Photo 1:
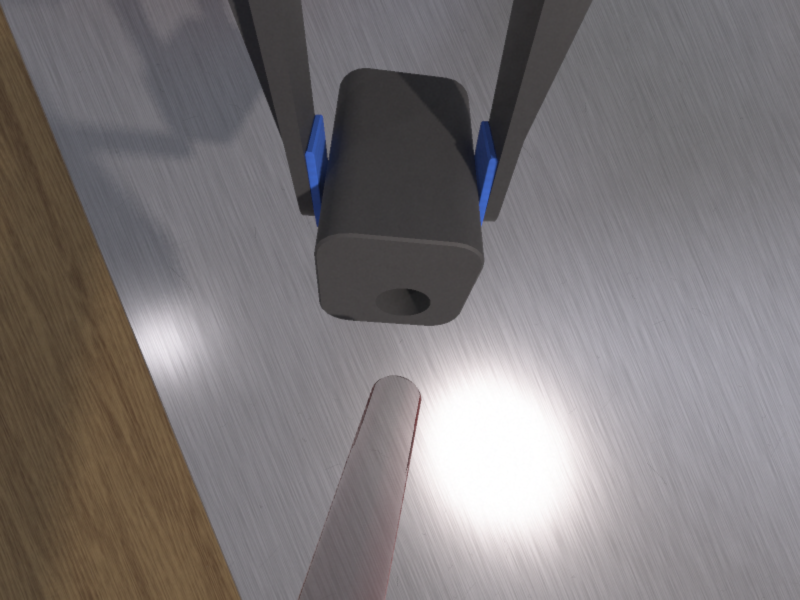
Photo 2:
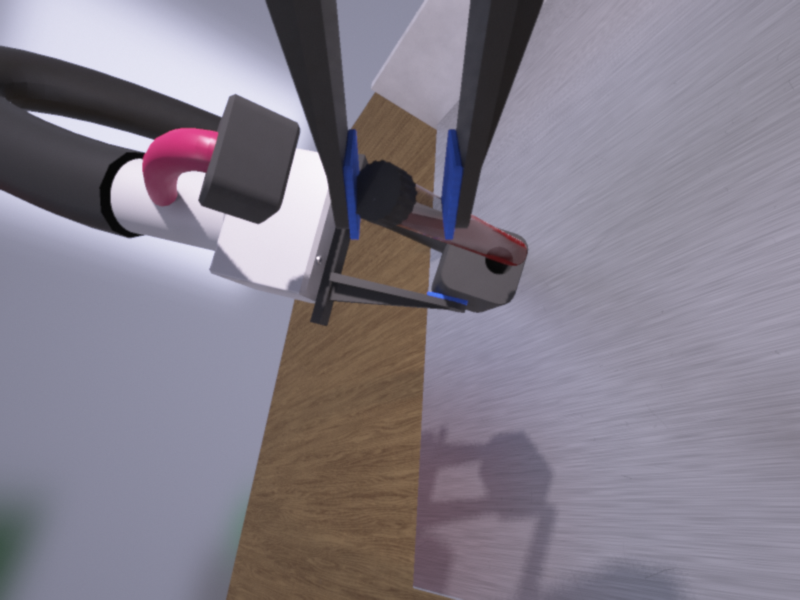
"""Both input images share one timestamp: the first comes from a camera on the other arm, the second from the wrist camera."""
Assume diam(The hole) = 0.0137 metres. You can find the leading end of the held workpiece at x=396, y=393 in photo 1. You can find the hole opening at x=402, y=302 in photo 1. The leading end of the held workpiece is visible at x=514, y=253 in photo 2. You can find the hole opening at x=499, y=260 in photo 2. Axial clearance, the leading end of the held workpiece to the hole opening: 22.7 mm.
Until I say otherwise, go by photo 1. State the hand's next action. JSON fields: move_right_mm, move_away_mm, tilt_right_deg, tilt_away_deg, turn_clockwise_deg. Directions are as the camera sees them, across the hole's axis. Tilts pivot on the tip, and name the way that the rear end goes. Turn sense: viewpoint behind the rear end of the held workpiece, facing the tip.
{"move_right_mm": 1.0, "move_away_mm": -1.3, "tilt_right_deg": 9, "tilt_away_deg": 33, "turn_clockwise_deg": 0}
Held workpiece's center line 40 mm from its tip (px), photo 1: x=347, y=579
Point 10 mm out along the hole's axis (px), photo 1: x=402, y=339
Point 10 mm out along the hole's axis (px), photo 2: x=504, y=256
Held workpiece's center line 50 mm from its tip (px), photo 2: x=466, y=231
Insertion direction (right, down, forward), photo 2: [-0.01, 0.10, 1.00]
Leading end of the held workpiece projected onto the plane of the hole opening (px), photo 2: x=501, y=263
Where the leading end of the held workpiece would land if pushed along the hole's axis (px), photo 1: x=399, y=305

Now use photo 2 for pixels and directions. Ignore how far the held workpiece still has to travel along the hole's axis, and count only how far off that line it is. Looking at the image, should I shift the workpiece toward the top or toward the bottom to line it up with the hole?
Shift it toward the top of the image.

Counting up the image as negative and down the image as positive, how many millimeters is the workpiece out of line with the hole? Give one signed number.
+1.2 mm
